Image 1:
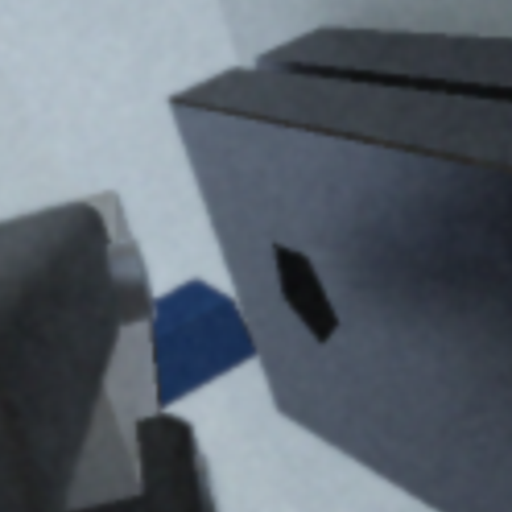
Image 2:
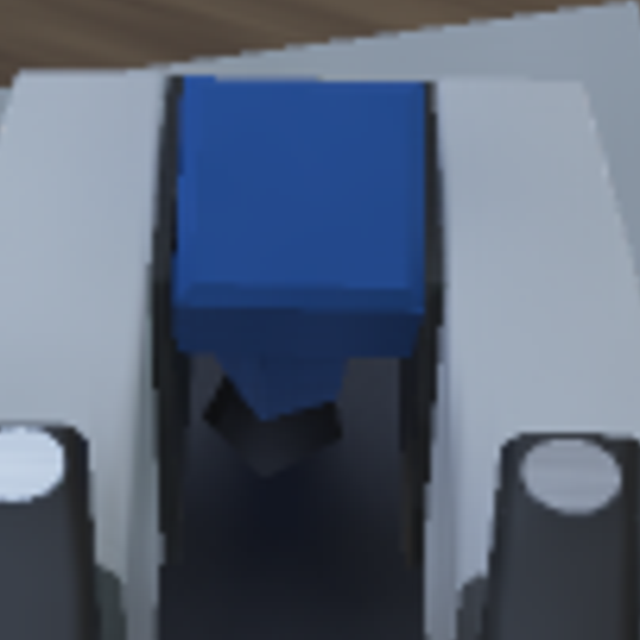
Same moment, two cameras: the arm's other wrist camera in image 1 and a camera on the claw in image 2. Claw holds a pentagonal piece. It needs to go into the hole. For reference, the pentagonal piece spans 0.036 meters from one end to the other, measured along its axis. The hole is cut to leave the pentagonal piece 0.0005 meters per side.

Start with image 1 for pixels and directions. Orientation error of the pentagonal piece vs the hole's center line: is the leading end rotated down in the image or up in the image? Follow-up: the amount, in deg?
up, 2°

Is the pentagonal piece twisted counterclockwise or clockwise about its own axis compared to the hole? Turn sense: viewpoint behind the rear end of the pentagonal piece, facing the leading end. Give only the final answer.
clockwise

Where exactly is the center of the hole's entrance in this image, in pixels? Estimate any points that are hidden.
(304, 293)

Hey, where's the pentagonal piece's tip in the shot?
(227, 321)

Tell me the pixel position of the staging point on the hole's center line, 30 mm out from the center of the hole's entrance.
(3, 445)

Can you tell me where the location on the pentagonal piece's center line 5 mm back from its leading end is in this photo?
(180, 347)

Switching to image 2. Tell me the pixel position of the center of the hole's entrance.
(275, 406)

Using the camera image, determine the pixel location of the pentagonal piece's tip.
(283, 360)

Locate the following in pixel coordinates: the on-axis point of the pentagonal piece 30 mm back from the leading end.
(298, 222)

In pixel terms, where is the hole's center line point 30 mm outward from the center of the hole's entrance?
(279, 241)

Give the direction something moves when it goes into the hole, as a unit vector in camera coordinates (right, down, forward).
[-0.01, 0.43, 0.90]

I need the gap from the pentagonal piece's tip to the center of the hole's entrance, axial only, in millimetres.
7.3 mm

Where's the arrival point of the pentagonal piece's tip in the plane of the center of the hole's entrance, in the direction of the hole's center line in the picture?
(282, 395)

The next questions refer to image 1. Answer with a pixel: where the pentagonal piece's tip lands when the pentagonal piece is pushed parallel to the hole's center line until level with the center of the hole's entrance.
(298, 285)
